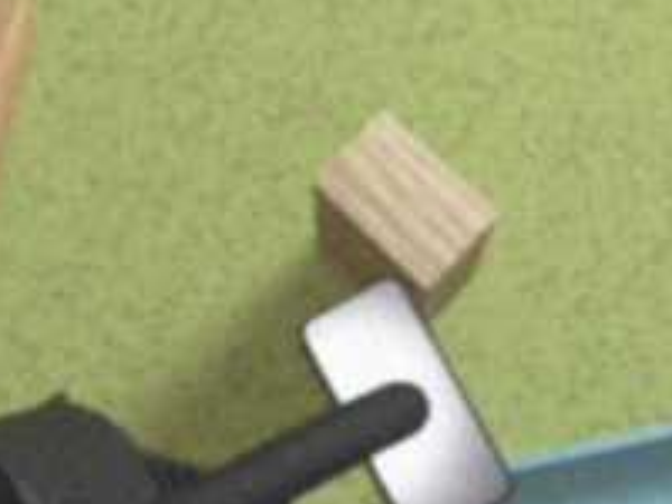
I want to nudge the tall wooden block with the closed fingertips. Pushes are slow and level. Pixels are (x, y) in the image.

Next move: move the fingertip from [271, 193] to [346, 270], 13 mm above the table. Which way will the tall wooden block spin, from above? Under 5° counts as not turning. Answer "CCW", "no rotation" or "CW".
CCW
